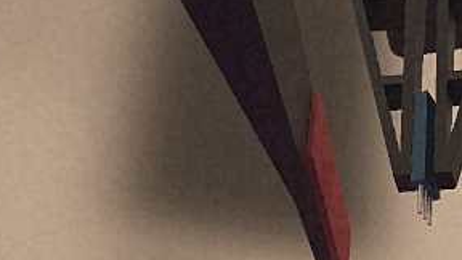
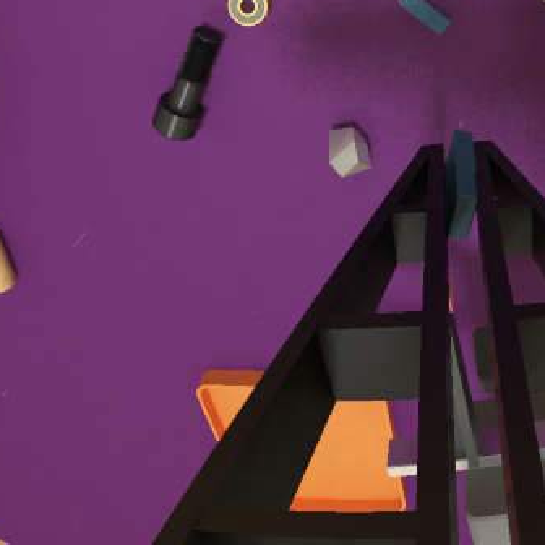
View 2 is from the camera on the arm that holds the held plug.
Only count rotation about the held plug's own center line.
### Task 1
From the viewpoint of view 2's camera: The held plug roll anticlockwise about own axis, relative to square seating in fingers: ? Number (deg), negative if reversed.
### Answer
-15.8
